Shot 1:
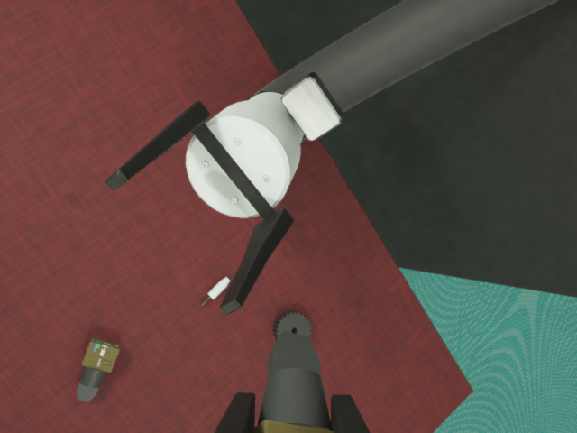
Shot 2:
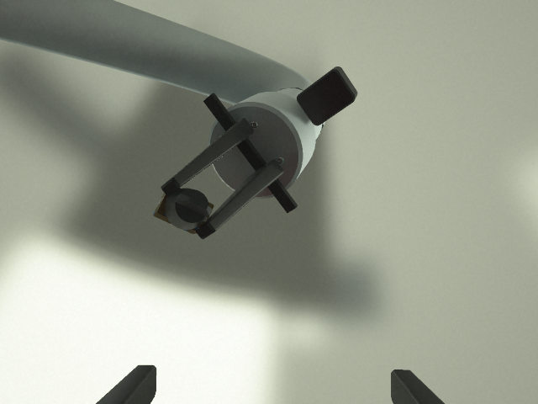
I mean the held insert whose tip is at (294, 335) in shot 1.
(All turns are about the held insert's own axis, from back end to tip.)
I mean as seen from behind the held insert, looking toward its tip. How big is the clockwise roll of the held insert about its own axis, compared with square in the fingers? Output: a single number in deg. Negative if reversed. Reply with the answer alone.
26

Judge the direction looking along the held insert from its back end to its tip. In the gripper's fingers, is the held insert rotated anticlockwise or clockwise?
Clockwise
